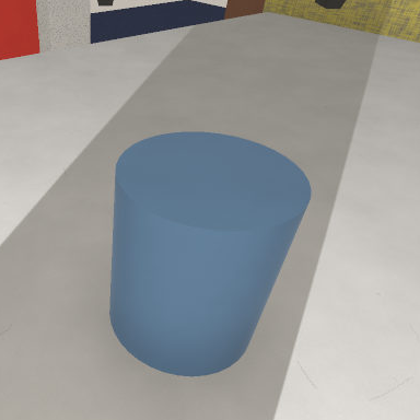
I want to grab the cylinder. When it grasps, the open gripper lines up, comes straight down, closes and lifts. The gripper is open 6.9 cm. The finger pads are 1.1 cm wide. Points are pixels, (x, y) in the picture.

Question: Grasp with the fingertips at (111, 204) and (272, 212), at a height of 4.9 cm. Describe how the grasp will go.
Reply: It's held firmly, and lifts cleanly.
